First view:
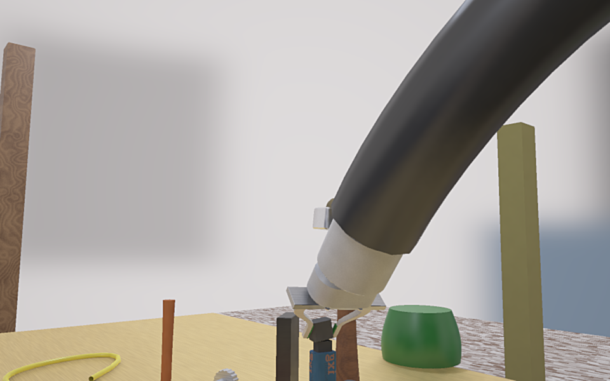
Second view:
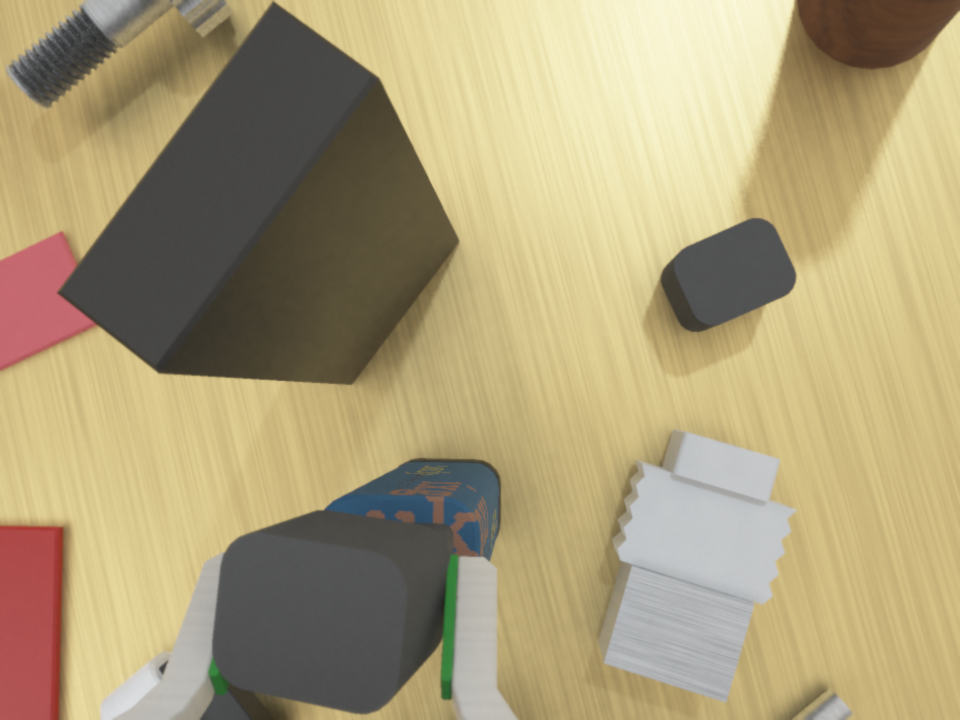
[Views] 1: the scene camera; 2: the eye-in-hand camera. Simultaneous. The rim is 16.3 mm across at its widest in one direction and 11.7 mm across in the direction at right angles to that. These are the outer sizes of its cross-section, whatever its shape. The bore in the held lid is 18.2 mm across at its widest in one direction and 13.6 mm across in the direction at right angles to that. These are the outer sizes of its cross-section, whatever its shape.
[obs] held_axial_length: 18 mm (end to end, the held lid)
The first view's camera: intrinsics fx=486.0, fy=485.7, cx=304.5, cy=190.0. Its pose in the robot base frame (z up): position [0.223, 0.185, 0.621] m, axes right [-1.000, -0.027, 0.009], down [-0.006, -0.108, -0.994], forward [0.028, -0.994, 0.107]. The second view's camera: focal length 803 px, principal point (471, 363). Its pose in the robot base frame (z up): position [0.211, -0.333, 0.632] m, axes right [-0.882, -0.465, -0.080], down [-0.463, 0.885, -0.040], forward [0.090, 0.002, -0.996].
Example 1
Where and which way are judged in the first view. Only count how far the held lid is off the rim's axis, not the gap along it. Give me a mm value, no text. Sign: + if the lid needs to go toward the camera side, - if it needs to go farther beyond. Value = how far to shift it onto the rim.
-1.0
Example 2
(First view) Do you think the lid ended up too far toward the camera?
Yes
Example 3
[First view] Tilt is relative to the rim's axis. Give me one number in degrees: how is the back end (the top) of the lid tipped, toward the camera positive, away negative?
+4°
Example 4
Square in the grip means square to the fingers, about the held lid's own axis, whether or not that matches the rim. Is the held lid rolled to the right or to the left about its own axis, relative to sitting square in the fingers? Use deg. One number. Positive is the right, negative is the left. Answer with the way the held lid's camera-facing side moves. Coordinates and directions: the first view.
-5
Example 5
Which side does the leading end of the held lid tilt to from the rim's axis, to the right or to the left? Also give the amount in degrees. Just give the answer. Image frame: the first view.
right, 8°
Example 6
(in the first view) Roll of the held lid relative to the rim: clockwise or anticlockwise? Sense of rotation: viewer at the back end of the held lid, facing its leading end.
clockwise
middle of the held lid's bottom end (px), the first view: (321, 338)
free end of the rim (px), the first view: (322, 340)
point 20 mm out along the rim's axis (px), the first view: (322, 319)
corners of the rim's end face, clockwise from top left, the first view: (312, 339), (327, 338), (333, 340), (318, 342)
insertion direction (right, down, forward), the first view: [-0.01, 0.99, -0.11]
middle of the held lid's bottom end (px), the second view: (366, 583)
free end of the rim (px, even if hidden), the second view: (383, 579)
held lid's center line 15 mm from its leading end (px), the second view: (317, 614)
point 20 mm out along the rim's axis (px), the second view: (347, 621)
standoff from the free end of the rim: 1.9 mm
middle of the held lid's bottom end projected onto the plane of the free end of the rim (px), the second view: (369, 579)
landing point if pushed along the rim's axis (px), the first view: (321, 340)
